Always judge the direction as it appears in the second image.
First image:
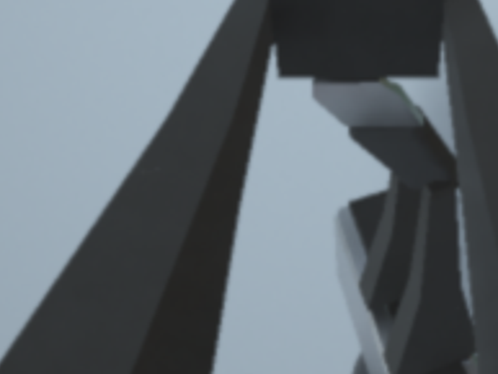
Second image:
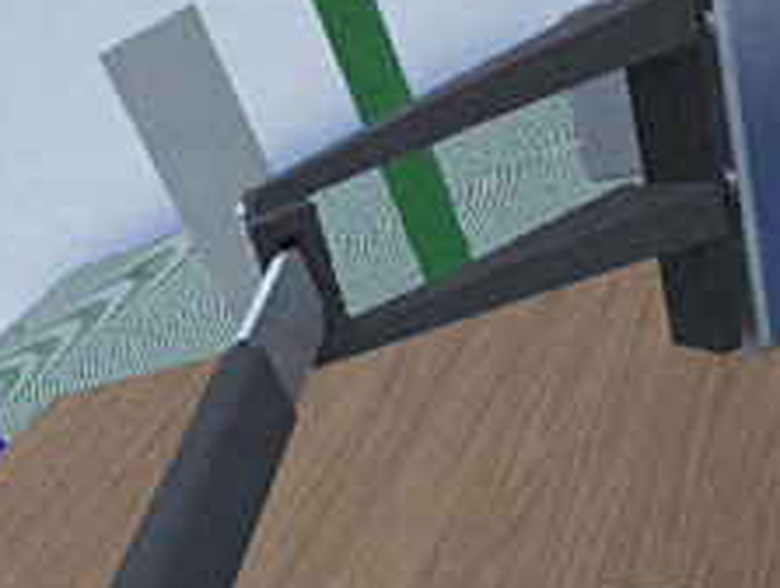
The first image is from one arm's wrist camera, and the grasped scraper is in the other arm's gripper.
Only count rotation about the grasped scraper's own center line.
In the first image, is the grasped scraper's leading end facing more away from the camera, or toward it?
Toward

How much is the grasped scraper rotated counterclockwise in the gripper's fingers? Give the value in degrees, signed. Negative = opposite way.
28
